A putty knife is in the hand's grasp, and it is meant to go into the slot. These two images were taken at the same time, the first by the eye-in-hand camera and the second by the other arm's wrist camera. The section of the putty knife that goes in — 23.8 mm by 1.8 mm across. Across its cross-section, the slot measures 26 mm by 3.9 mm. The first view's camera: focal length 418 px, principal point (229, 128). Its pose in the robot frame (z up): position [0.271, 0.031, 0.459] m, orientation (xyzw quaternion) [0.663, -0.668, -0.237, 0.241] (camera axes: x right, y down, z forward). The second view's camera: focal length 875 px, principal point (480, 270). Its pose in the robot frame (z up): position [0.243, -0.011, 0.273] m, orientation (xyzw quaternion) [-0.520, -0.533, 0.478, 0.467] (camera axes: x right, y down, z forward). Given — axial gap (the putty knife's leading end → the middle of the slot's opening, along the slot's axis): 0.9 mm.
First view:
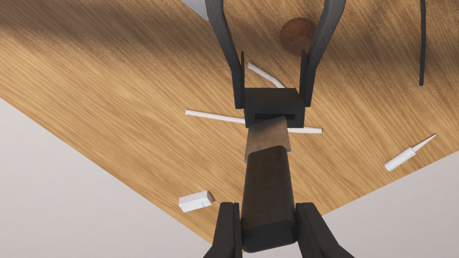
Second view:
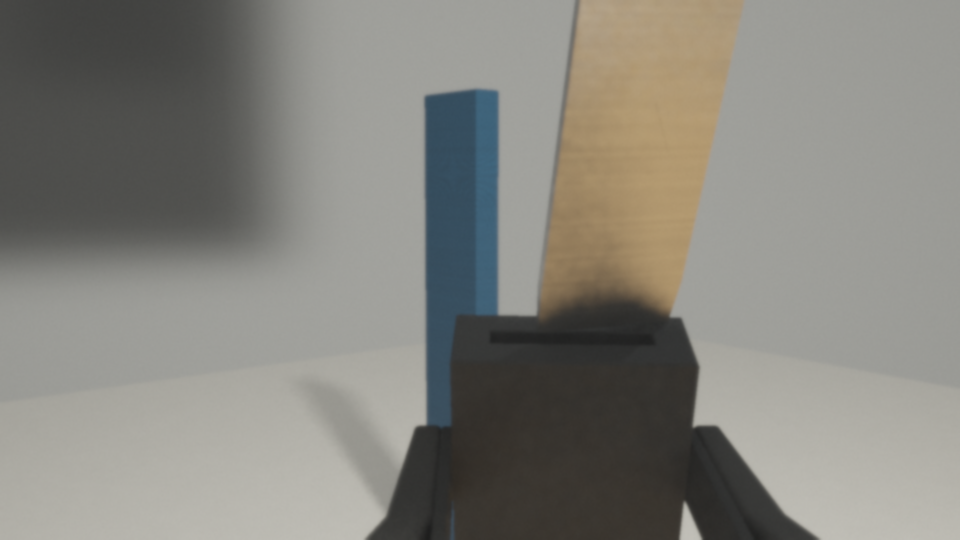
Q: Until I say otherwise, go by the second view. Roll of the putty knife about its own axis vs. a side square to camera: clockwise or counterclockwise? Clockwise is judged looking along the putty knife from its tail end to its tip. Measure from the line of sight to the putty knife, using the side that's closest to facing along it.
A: Counterclockwise

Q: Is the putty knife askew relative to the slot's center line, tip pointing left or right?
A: Left

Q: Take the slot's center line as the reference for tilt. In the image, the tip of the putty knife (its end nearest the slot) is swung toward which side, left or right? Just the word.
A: left

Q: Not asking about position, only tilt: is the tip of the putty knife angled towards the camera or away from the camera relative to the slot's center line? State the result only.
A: Away

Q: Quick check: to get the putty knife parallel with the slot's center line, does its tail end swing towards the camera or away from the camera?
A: Away

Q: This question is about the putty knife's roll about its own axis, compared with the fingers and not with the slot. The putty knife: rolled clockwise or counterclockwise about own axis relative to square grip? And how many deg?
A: 18 degrees counterclockwise

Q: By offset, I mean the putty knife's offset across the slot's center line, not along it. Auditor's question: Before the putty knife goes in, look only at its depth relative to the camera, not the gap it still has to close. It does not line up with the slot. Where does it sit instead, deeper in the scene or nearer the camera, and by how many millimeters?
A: Deeper in the scene, 2.9 mm

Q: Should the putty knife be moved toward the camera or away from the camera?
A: toward the camera

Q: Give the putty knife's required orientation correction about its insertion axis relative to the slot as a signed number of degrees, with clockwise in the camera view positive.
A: 18°

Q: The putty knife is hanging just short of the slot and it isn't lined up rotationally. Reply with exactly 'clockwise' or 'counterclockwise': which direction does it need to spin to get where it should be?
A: clockwise
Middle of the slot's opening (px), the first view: (275, 116)
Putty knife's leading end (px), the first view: (267, 120)
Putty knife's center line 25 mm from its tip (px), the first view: (267, 132)
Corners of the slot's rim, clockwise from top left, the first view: (255, 113), (295, 114), (295, 119), (255, 119)
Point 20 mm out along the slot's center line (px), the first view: (279, 127)
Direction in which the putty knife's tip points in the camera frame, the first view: [0.08, -0.29, 0.95]
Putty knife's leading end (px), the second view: (603, 325)
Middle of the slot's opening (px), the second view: (571, 337)
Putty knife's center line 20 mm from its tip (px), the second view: (623, 213)
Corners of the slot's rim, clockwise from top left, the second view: (490, 330), (651, 332), (655, 344), (489, 342)
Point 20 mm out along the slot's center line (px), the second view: (576, 220)
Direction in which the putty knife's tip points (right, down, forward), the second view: [-0.08, 0.87, 0.48]
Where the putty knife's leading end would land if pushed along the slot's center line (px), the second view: (603, 330)
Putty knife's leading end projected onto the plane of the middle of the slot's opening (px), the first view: (267, 120)
